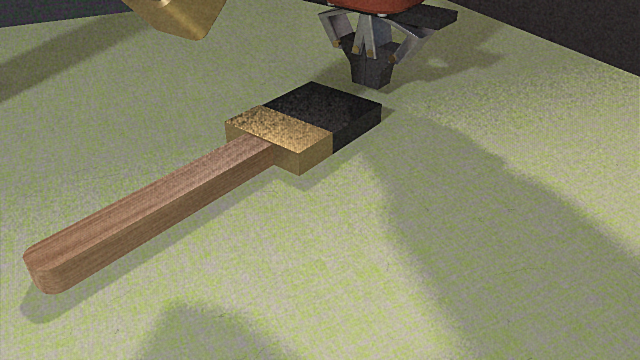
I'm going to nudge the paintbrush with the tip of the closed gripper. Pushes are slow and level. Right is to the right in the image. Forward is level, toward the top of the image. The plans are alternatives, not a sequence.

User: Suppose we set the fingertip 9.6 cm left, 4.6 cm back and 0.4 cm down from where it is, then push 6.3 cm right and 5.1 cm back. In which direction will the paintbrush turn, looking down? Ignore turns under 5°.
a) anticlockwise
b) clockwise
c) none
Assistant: b

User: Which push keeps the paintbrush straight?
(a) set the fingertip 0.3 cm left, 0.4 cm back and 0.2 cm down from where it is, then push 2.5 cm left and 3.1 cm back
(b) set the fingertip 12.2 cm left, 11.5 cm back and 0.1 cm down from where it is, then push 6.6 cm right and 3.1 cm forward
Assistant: (a)

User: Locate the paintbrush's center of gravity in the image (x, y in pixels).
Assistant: (258, 149)
